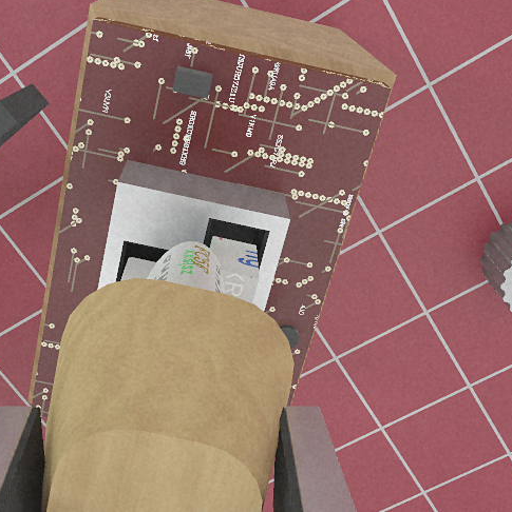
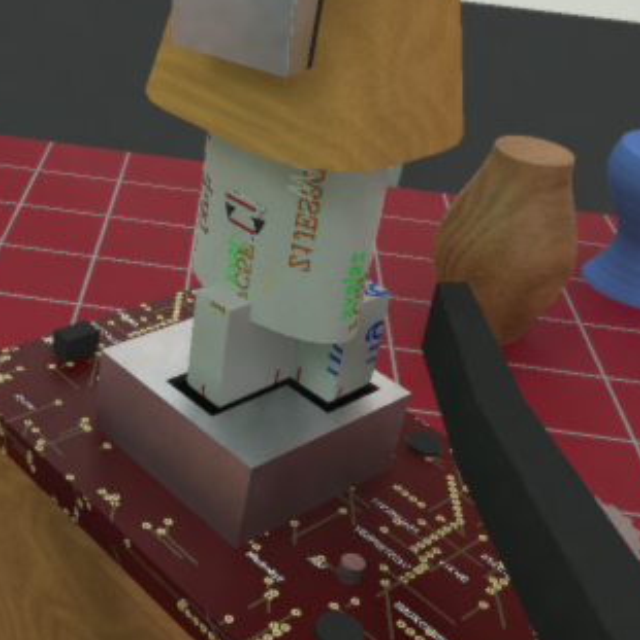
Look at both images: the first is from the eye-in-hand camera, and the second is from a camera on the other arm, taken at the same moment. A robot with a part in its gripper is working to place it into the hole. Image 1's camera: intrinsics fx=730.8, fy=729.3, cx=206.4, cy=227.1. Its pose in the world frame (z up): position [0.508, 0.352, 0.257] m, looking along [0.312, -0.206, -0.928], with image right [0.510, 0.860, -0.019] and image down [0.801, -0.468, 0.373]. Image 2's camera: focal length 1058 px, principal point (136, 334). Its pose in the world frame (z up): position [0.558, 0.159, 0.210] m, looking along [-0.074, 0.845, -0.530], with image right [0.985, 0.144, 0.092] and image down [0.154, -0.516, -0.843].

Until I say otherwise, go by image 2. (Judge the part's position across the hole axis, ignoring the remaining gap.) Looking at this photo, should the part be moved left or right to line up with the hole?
It should be moved left.
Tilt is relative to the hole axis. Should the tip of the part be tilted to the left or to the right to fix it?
The tip should be tilted to the left.
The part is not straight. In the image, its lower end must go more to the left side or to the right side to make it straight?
left
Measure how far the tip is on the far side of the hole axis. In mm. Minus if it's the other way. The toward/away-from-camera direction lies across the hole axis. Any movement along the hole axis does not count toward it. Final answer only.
-1.0
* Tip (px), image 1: (184, 283)
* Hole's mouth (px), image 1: (186, 278)
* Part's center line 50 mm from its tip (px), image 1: (164, 418)
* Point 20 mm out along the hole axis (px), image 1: (181, 323)
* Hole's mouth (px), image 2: (255, 371)
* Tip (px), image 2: (259, 373)
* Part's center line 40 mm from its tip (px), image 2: (293, 150)
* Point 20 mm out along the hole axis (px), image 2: (274, 268)
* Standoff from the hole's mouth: 0.4 mm
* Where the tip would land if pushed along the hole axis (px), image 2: (259, 375)
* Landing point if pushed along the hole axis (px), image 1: (184, 282)
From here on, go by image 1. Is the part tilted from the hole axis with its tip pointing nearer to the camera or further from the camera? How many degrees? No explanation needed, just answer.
Further, 1°
